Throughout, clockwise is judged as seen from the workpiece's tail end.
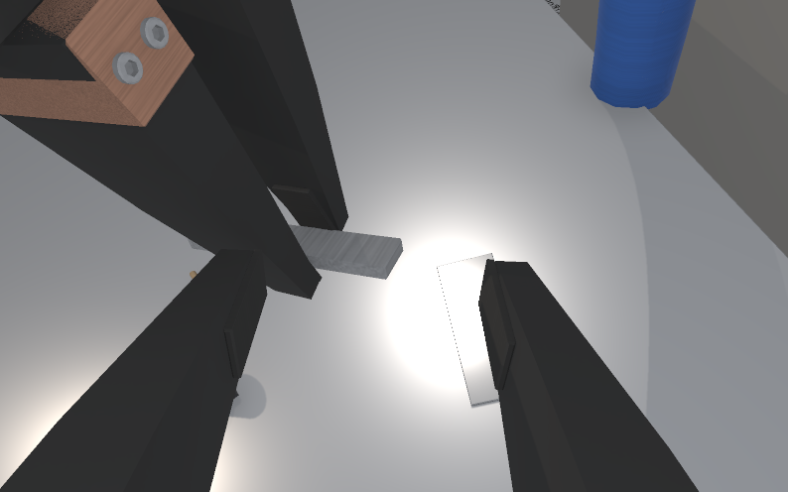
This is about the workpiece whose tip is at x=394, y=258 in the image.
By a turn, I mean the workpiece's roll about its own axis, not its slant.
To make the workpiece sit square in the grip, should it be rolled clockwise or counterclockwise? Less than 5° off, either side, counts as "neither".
Clockwise
